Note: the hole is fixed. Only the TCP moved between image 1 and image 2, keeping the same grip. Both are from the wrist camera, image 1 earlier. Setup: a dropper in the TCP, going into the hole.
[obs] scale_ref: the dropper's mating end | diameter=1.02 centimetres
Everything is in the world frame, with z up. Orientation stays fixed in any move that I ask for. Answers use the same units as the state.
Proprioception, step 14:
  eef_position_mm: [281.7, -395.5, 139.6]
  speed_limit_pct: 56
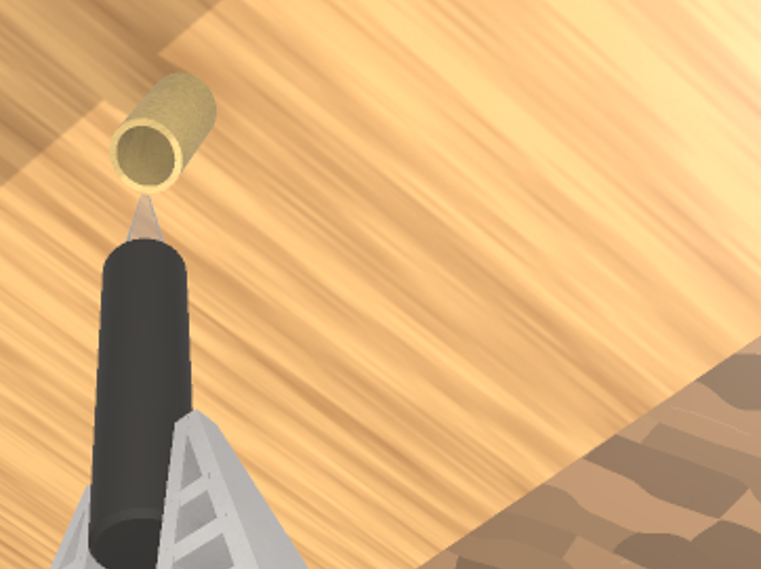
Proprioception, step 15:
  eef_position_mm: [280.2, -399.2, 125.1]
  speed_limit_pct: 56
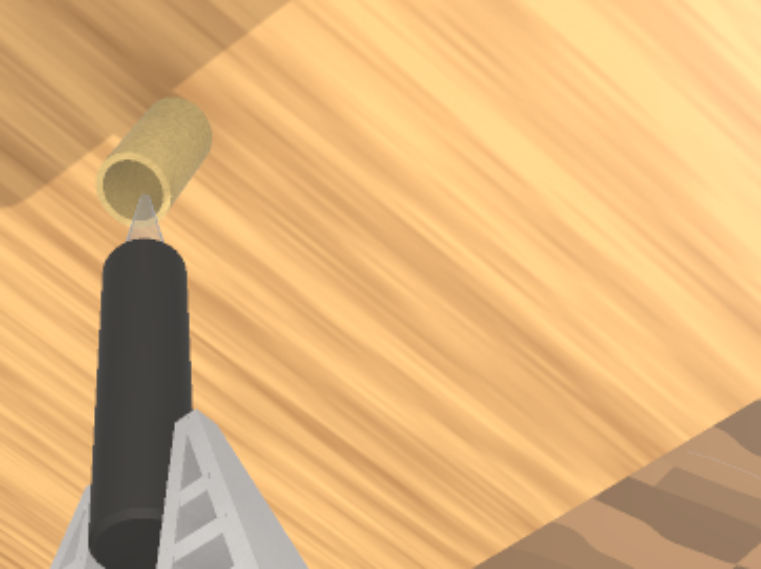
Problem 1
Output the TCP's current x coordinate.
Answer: 280.2 mm
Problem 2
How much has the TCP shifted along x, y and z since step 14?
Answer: [-1.5, -3.7, -14.5]
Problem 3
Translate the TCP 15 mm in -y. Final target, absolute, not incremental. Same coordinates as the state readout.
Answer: [280.2, -414.2, 125.1]
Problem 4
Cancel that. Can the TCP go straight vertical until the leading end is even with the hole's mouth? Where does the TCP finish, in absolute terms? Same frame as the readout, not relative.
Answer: [280.2, -399.2, 123.7]
